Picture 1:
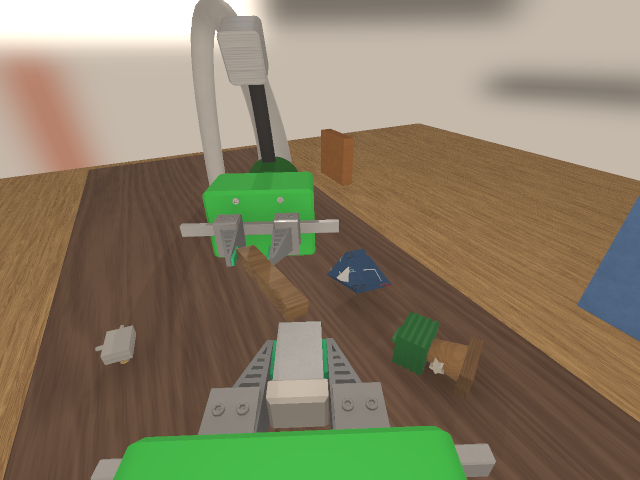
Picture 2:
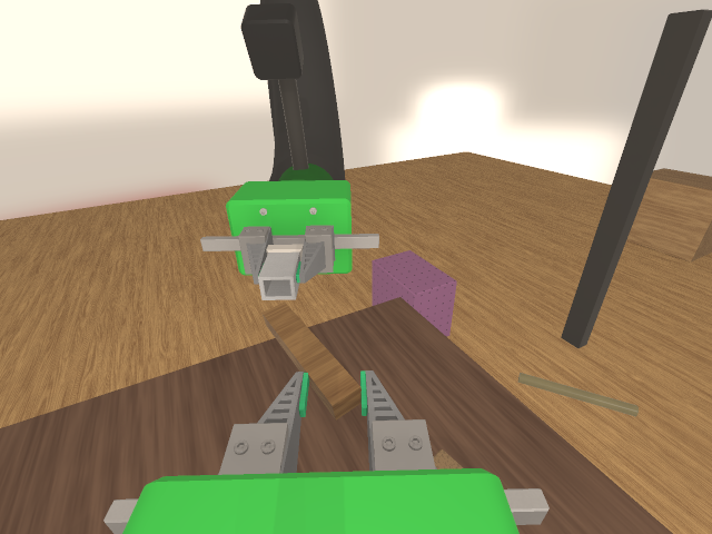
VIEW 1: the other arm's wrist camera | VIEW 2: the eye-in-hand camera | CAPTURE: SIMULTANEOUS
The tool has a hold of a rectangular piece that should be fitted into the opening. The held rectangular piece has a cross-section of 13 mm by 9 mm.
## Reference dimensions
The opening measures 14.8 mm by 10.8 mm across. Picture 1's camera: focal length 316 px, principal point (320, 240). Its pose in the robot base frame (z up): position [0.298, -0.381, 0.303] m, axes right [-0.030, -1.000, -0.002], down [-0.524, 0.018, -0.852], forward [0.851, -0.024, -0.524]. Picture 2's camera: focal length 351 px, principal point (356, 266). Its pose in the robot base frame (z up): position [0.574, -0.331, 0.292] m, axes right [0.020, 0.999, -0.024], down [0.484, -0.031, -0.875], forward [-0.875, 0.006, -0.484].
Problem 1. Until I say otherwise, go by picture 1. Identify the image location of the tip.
(298, 311)
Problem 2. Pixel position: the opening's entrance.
(300, 333)
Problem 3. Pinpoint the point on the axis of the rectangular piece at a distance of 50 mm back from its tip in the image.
(257, 266)
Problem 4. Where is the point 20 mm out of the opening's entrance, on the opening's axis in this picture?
(301, 304)
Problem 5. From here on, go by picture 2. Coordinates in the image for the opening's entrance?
(277, 288)
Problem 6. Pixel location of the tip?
(275, 313)
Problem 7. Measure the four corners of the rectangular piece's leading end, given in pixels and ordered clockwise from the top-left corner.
(261, 312), (284, 301), (288, 314), (266, 325)
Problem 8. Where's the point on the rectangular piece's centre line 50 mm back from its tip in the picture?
(322, 371)
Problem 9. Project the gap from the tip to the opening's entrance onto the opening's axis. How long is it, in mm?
19.0 mm
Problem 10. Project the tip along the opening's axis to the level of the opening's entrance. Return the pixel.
(281, 293)
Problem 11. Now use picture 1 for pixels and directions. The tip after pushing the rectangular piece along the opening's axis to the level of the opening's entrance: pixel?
(297, 338)
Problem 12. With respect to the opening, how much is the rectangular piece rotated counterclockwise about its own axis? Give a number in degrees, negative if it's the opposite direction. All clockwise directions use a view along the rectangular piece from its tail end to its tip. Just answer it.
7
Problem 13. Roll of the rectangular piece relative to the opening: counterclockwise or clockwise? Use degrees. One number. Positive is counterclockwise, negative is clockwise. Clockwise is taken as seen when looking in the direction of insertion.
7
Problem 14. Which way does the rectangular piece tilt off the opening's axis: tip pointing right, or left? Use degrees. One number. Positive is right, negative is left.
33
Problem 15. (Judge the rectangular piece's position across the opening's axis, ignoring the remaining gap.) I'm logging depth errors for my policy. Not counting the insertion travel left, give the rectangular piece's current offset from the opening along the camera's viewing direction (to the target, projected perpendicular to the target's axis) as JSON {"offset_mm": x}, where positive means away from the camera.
{"offset_mm": 3.7}
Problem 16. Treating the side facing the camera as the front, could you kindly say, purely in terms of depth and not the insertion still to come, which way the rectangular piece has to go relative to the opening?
Toward the front
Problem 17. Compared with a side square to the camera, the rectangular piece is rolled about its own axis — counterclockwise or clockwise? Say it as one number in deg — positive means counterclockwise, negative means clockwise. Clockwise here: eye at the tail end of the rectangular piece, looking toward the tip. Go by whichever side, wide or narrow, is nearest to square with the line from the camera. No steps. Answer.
34
